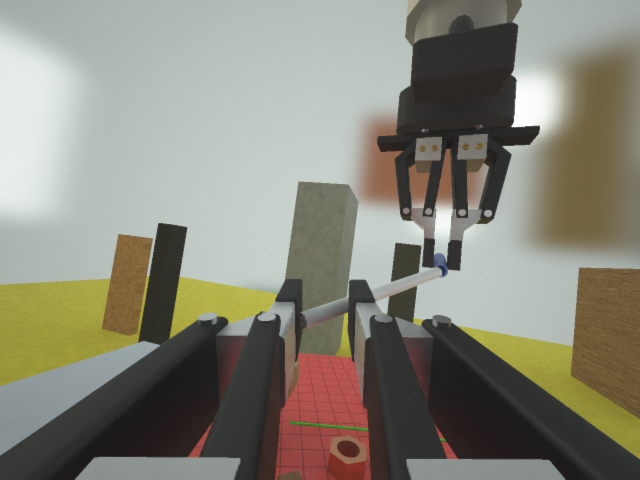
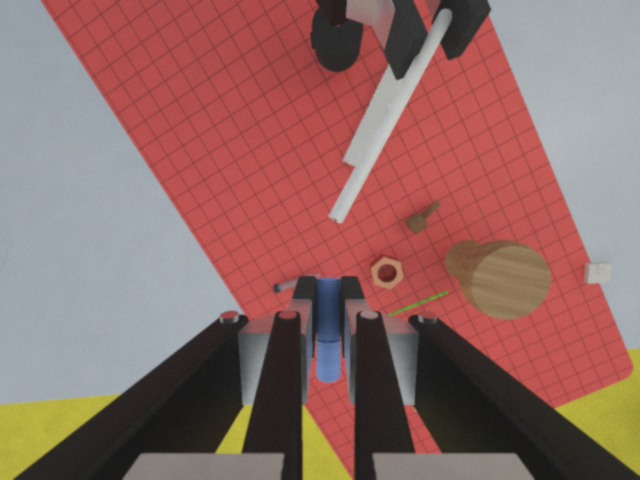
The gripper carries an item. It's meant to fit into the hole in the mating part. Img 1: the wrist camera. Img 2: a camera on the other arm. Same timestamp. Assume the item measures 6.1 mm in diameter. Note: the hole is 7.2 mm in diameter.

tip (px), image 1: (437, 272)
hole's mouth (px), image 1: (440, 270)
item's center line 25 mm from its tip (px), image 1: (414, 280)
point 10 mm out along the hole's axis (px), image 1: (440, 274)
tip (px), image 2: (335, 219)
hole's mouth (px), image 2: (328, 278)
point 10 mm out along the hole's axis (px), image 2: (328, 254)
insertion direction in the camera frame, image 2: [0.00, 1.00, -0.07]
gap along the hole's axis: 23.5 mm
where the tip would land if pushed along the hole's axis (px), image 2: (335, 279)
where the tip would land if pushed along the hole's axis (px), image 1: (436, 263)

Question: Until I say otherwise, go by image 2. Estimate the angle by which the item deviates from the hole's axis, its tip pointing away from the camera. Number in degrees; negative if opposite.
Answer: -1

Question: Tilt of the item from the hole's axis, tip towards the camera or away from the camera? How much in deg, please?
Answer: 1 degree towards

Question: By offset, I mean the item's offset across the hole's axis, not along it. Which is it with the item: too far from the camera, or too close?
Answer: Too close to the camera, 5.0 mm.

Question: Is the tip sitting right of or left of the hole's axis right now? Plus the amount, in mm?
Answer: 2.8 mm right

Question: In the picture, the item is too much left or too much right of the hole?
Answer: Too much right

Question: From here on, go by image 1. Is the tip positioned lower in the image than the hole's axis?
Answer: no

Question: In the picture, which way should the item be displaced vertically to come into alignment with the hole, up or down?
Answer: Down
